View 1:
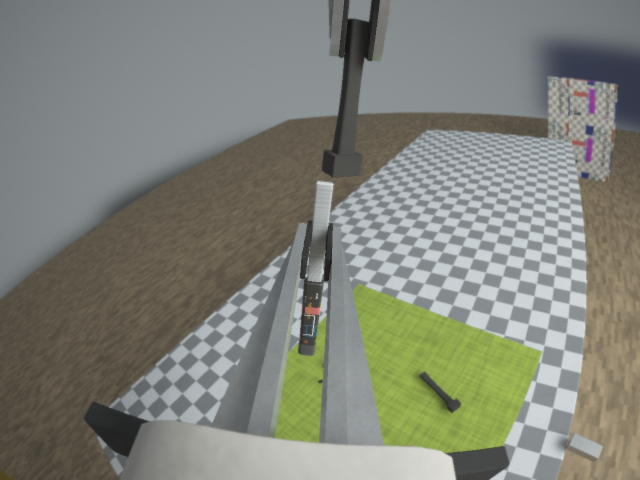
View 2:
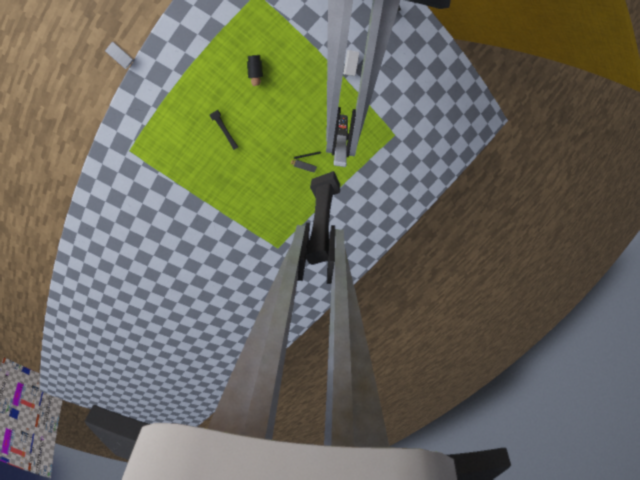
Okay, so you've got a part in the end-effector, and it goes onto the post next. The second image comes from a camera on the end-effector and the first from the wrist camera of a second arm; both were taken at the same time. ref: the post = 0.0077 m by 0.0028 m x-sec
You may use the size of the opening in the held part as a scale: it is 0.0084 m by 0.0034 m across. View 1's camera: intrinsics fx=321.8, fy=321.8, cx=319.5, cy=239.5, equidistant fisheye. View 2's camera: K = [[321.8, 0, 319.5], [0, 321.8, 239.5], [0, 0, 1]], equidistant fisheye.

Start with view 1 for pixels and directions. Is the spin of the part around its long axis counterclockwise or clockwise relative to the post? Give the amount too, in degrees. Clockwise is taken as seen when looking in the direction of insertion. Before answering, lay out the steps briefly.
Across its leading end, its midline runs from (326, 174) to (354, 172)
Matched to the post, that would run from (324, 171) to (357, 174)
So it's rolled about 31° counterclockwise
Final answer: counterclockwise, 31 degrees
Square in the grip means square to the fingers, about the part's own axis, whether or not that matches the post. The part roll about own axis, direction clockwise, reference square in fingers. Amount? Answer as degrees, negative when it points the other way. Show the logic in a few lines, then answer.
Across its leading end, its midline runs from (326, 174) to (354, 172)
Square in the fingers, that would run from (324, 171) to (357, 174)
So it's rolled about 29° counterclockwise
Final answer: -29
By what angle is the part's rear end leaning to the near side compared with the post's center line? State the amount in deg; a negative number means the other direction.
-2
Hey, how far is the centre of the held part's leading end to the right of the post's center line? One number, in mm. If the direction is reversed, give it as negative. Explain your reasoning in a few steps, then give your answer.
Leading end at (340, 173), post at (324, 182)
Gap along the axis ≈ 0.7 mm
Pushed straight on, it lands at (340, 174)
Its miss has a component of 14.9 px right
Scale that way ≈ 2.16 px/mm
Offset = 14.9 / 2.16 = 6.9 mm
Final answer: +6.9
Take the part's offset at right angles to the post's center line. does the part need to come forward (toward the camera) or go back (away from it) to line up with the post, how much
forward, 13.1 mm
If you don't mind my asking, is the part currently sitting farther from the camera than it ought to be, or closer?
farther
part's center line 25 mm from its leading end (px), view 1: (346, 122)
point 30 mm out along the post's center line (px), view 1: (332, 116)
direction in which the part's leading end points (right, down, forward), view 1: [-0.09, 0.86, 0.50]
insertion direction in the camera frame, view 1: [-0.09, 0.84, 0.53]
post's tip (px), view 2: (340, 164)
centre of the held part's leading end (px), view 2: (326, 181)
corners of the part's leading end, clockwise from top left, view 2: (311, 178), (334, 170), (340, 184), (318, 192)
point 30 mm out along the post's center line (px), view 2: (339, 185)
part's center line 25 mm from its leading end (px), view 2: (323, 202)
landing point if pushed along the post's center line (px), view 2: (326, 181)
